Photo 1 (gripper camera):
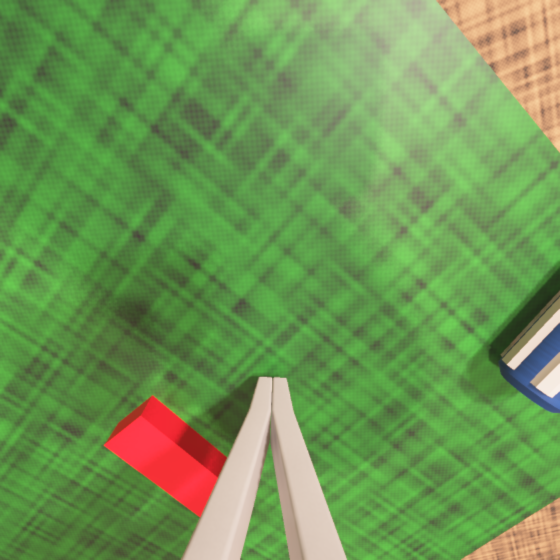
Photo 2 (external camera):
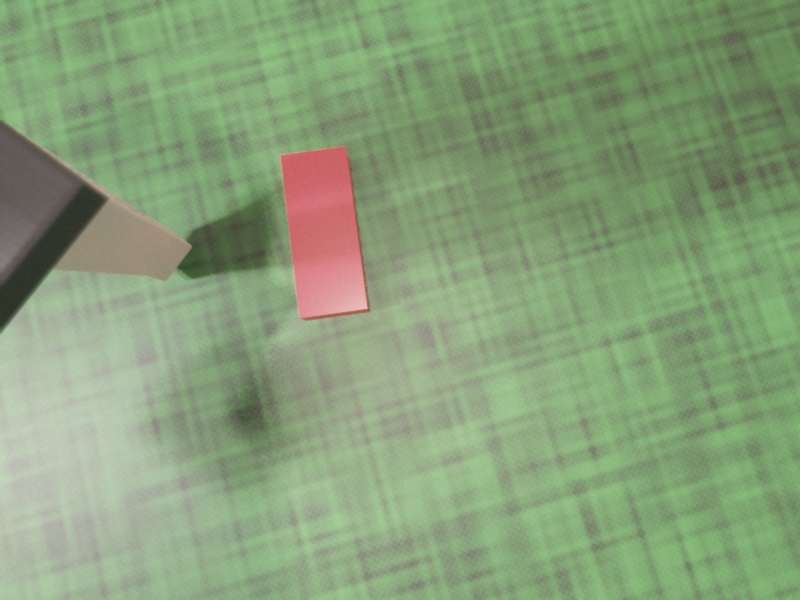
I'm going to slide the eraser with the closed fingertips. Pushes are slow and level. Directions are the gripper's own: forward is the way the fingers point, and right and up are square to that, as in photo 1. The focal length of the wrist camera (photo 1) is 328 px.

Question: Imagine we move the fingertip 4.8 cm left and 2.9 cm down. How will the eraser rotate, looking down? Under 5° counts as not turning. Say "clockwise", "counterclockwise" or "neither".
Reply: counterclockwise
